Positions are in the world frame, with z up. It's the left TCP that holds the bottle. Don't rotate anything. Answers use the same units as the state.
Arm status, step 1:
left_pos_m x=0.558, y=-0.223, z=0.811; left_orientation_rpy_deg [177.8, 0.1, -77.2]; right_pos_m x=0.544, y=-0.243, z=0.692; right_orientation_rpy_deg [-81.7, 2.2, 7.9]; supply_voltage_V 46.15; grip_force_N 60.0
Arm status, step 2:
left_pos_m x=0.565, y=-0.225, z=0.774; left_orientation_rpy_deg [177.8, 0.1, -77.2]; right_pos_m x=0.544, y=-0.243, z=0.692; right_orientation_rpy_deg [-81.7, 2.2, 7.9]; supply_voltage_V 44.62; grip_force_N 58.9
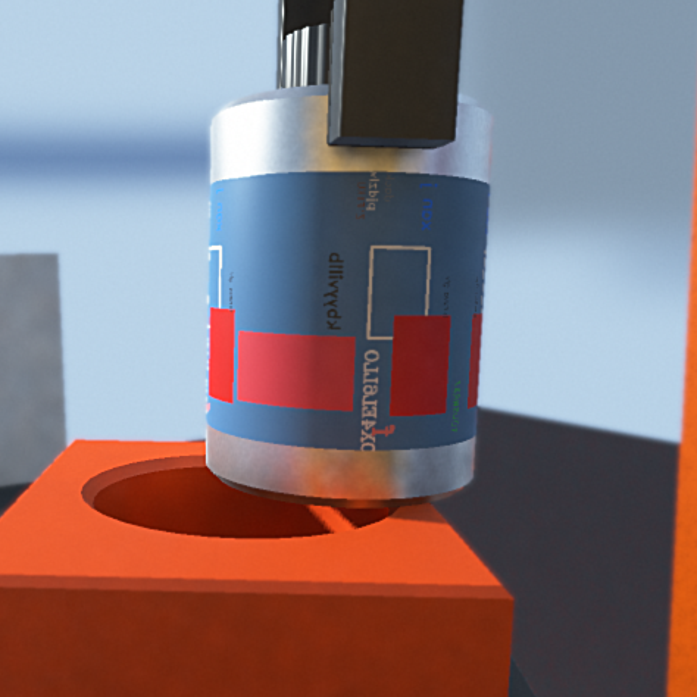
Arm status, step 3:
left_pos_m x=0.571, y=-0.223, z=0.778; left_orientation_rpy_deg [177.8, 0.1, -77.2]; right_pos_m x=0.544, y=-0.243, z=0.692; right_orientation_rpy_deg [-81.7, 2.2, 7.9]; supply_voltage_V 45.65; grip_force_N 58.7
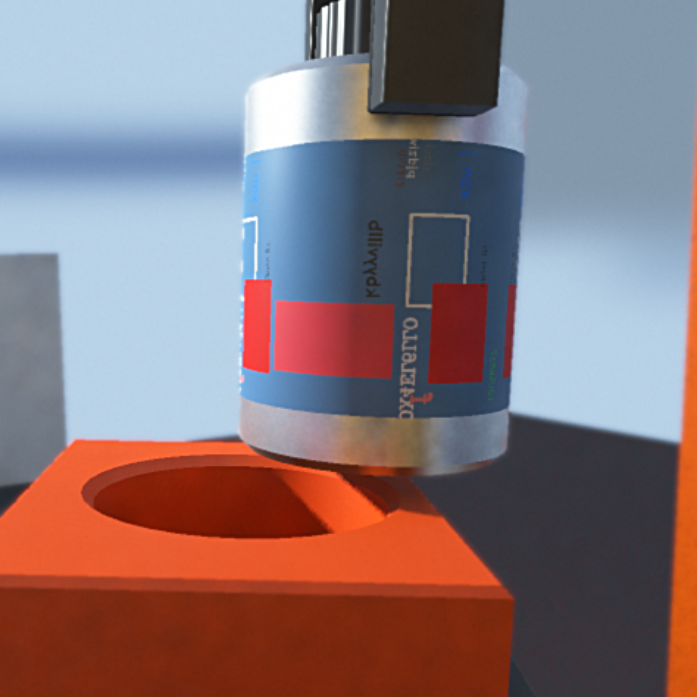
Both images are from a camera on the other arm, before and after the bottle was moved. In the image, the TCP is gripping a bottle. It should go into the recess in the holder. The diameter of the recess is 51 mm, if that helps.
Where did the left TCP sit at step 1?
x=0.558, y=-0.223, z=0.811
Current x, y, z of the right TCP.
x=0.544, y=-0.243, z=0.692
